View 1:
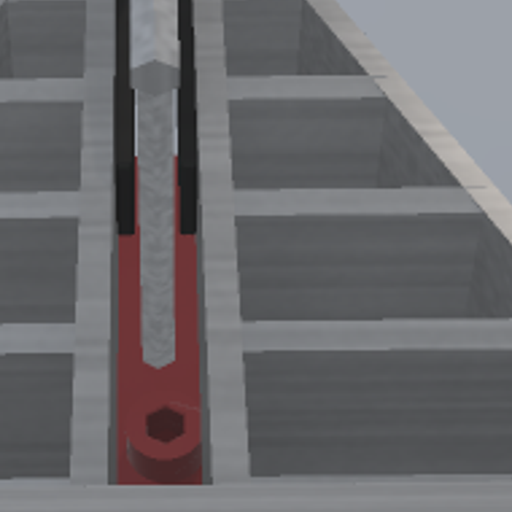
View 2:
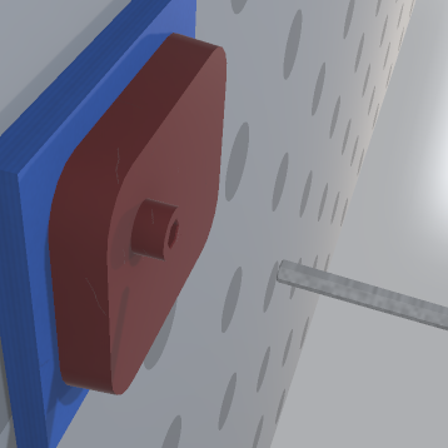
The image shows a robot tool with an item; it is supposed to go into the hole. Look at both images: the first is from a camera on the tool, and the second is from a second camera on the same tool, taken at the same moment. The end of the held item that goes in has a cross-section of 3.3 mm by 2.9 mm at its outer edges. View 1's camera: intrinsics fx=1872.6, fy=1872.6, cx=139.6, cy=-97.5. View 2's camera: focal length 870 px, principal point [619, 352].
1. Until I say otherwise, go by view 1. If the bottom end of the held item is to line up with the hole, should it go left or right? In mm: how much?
Right, 0.2 mm

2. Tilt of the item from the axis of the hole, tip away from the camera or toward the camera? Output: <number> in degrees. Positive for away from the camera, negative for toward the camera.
1.6

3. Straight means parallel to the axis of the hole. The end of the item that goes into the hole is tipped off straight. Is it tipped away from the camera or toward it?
away

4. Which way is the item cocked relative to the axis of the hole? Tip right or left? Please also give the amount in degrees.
Left, 1.6°

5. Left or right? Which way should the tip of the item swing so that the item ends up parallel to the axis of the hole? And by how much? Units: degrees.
Right, 1.6°

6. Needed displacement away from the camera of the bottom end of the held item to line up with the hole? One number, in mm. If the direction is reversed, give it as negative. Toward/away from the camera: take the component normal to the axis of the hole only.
2.1

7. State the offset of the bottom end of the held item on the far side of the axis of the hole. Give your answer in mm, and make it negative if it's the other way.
-2.1
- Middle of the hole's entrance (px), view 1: [165, 424]
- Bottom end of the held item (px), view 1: [158, 354]
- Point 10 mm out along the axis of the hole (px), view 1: [161, 363]
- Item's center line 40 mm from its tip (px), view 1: [154, 55]
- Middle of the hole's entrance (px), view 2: [173, 234]
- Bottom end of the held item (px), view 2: [279, 270]
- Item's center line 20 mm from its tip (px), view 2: [420, 311]
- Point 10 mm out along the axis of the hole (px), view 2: [249, 253]
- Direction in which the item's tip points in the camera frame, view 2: [-0.93, -0.27, -0.26]
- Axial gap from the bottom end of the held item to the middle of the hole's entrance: 14.5 mm
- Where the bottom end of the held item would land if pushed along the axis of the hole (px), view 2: [168, 242]
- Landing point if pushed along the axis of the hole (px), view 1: [163, 443]
